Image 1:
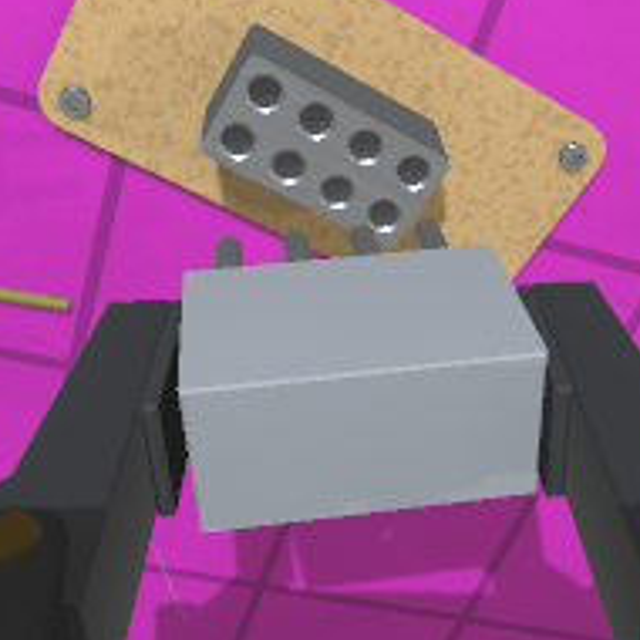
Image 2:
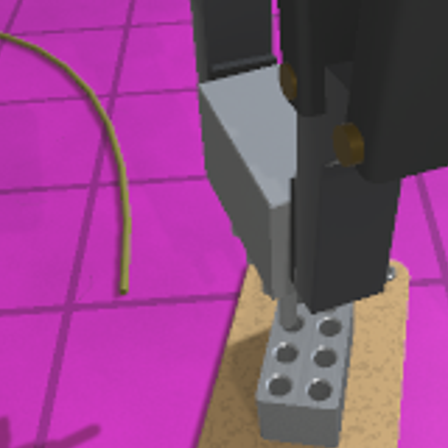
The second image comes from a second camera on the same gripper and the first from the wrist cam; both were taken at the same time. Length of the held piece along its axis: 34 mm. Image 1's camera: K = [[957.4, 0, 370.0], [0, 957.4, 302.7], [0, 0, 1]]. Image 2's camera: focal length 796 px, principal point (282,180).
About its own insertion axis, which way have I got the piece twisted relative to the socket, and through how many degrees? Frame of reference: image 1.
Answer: Counterclockwise, through 33 degrees.
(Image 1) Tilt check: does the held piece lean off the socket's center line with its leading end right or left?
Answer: left
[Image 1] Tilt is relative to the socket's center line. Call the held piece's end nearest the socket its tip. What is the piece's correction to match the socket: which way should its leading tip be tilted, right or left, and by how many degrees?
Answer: Right, 3 degrees
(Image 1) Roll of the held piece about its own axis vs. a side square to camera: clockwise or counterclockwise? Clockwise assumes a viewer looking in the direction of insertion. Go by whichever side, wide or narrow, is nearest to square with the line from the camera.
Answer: clockwise
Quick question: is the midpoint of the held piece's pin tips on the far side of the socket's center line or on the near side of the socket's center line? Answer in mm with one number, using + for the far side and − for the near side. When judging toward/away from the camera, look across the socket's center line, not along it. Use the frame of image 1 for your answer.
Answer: 4.2
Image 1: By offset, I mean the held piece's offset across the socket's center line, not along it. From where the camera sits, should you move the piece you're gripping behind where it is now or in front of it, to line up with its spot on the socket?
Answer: In front
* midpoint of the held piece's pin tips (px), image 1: (330,267)
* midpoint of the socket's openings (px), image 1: (326,157)
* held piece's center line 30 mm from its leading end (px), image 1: (363,417)
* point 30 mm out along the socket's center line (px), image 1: (338,265)
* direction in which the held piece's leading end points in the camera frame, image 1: [-0.14, -0.51, 0.85]
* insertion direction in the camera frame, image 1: [-0.08, -0.54, 0.84]
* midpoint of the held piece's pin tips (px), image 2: (281,267)
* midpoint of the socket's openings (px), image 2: (308,339)
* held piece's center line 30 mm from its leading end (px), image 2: (280,147)
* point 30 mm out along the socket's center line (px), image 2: (302,237)
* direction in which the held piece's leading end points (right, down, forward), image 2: [0.01, 0.73, 0.68]
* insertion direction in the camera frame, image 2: [0.06, 0.76, 0.65]
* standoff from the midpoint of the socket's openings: 23.2 mm
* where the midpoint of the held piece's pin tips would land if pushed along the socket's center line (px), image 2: (288,343)
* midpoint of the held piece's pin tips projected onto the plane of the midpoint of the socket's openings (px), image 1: (322,184)
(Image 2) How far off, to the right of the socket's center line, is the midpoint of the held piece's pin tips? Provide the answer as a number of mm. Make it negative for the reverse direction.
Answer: -4.2
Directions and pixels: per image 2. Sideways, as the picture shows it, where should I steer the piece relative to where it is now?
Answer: Further right
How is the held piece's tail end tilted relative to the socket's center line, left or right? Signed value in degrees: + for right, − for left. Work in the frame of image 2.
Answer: 3
